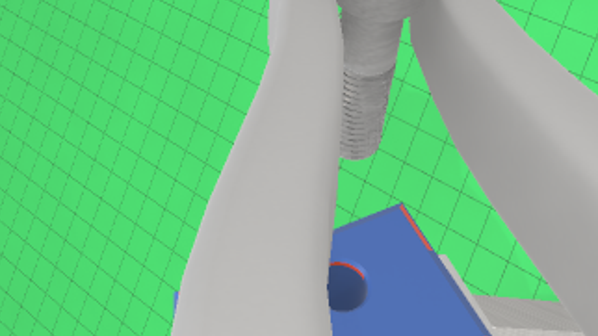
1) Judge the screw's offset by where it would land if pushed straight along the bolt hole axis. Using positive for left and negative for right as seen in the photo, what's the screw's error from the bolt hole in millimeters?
+2.0 mm
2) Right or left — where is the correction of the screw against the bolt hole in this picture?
Right
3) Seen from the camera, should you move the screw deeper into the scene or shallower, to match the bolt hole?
Shallower
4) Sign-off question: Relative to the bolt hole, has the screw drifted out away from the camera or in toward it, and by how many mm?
Out away from the camera, 6.0 mm
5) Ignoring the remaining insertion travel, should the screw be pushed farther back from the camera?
No.
